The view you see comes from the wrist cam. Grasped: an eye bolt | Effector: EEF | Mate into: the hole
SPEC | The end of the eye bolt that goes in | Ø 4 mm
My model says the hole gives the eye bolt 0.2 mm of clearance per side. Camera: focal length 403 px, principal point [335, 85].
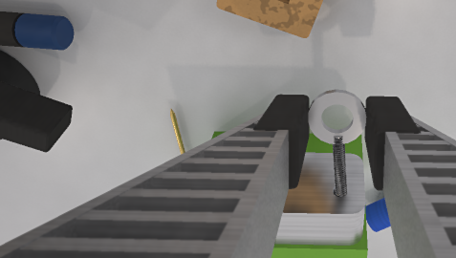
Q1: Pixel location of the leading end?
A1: [341, 192]
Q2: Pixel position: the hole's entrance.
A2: [340, 191]
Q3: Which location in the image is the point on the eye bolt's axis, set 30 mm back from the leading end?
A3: [336, 110]
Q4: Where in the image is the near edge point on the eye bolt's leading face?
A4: [341, 196]
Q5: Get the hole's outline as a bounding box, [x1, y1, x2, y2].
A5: [333, 185, 346, 196]
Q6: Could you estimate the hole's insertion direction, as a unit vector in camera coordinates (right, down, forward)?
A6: [-0.01, 0.81, 0.58]
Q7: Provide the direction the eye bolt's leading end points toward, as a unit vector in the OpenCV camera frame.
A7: [0.05, 0.92, 0.38]
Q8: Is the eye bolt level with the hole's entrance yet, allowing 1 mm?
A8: Yes
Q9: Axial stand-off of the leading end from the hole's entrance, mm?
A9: 0.6 mm
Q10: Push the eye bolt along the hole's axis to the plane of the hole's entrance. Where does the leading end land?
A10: [341, 193]
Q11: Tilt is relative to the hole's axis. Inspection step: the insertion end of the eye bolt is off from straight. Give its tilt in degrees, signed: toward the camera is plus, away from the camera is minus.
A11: 13.1°
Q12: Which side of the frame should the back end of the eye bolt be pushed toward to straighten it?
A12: Right
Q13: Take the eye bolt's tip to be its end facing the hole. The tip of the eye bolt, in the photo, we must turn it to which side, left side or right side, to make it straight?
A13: left
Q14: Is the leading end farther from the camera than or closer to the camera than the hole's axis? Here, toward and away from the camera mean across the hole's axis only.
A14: Closer
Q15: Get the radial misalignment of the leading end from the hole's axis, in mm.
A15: 1.3 mm
